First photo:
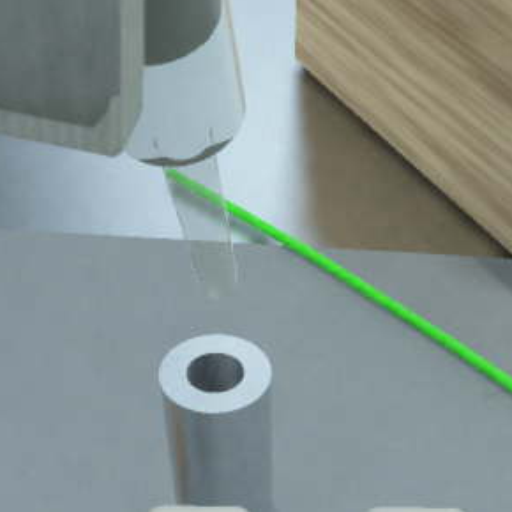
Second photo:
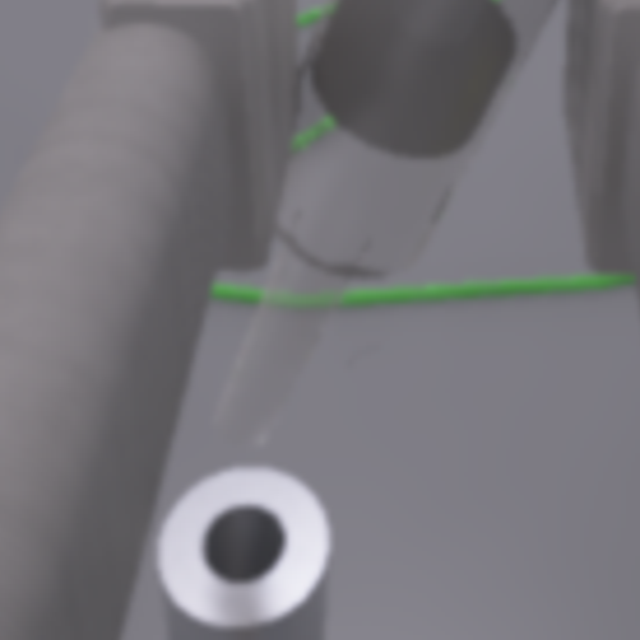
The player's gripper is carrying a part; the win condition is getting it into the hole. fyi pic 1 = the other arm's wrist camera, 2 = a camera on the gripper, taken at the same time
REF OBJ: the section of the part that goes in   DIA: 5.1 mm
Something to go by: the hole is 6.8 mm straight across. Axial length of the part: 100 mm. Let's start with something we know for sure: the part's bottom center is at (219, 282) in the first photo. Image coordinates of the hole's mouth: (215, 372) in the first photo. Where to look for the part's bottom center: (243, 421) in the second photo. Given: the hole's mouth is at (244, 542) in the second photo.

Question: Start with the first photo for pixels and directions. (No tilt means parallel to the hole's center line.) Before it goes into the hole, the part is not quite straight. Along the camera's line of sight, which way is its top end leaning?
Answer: Toward the camera
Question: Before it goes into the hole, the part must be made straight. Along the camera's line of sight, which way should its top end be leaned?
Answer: Away from the camera
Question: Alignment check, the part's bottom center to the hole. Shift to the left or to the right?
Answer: Left
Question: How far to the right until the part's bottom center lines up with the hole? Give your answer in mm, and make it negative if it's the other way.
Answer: -1.1
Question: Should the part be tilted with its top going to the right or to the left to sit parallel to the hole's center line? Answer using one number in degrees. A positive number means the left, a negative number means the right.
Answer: -6
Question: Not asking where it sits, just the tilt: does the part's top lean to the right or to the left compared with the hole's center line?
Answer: Left
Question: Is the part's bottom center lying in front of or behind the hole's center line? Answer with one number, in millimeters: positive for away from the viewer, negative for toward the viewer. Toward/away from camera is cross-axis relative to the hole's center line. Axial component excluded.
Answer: -0.3
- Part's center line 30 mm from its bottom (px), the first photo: (163, 59)
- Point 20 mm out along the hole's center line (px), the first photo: (204, 227)
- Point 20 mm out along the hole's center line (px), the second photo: (237, 373)
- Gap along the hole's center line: 13.2 mm
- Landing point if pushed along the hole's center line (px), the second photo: (247, 528)
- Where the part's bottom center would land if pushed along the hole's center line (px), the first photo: (225, 374)
